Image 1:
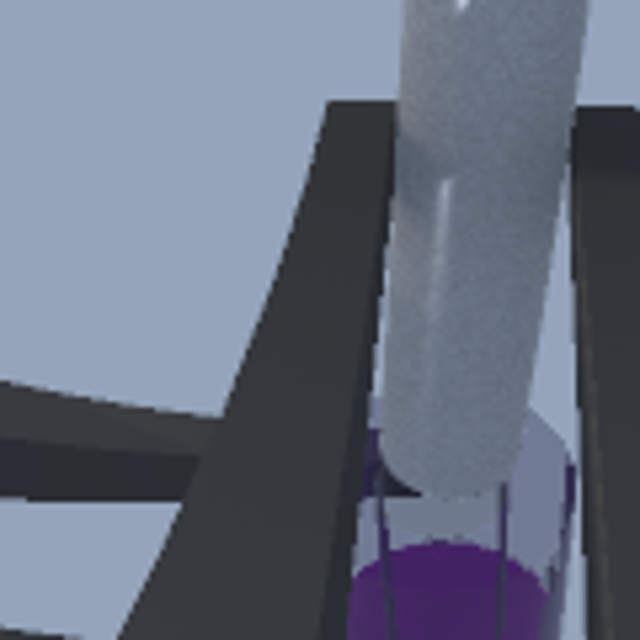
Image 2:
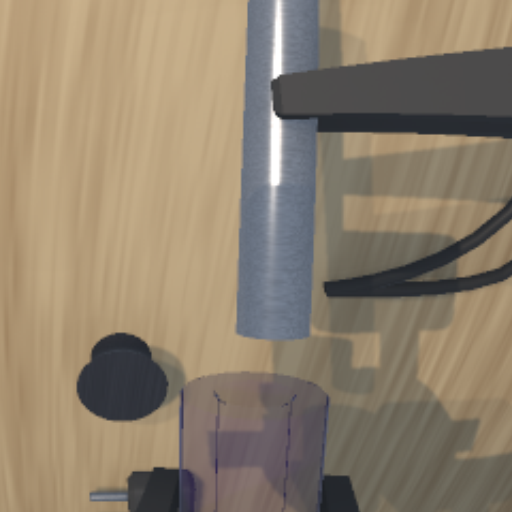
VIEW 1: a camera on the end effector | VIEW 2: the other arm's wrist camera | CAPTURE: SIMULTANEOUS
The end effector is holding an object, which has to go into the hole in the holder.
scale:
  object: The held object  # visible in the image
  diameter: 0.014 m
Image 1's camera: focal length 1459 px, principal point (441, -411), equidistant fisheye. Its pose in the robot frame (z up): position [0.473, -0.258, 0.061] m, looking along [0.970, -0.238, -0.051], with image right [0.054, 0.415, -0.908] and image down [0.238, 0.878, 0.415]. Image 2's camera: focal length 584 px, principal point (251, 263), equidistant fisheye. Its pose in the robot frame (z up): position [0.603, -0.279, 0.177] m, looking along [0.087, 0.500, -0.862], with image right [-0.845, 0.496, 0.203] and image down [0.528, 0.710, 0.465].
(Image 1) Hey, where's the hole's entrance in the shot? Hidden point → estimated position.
(441, 481)
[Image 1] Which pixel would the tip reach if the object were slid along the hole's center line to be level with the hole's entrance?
(451, 503)
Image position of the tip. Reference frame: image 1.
(450, 443)
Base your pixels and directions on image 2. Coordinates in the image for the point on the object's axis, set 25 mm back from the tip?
(277, 200)
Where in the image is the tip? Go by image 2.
(273, 333)
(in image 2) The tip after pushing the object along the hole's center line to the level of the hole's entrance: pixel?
(270, 391)
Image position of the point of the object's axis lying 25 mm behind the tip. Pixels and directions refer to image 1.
(467, 286)
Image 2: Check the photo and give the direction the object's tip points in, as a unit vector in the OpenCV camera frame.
[-0.03, 1.00, 0.04]
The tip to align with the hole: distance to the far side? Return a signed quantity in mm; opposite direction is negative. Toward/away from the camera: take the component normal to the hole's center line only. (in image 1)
3
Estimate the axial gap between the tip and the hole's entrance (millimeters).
12 mm
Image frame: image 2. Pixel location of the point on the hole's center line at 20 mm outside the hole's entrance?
(259, 289)
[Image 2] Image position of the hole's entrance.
(254, 392)
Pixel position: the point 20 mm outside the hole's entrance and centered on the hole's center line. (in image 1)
(439, 372)
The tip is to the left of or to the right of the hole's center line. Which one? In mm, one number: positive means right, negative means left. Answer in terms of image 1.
1
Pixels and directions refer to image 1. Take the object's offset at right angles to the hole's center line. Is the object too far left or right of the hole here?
right
